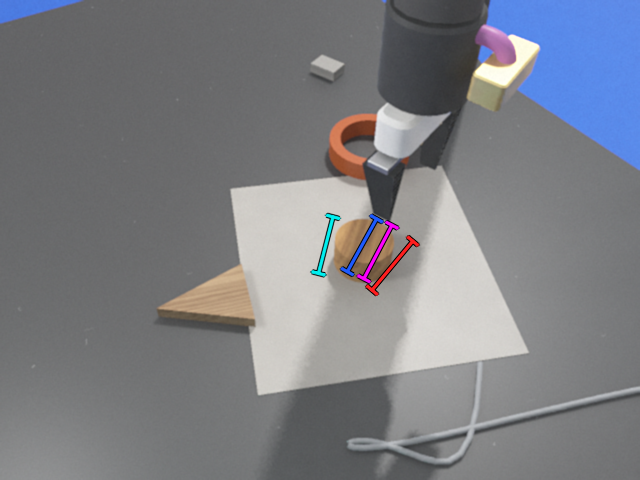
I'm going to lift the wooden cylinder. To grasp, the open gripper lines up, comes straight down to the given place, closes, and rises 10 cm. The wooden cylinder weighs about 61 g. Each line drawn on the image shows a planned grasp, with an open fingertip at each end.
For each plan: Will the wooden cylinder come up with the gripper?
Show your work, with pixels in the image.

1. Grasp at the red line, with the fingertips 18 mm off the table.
Open fingertips: (372, 290) and (412, 241)
Way in: clear.
The fingers overlap it by 14 mm from their tips.
They meet a corner or a slope.
That's too steep for friction to hold.
Answer: No.
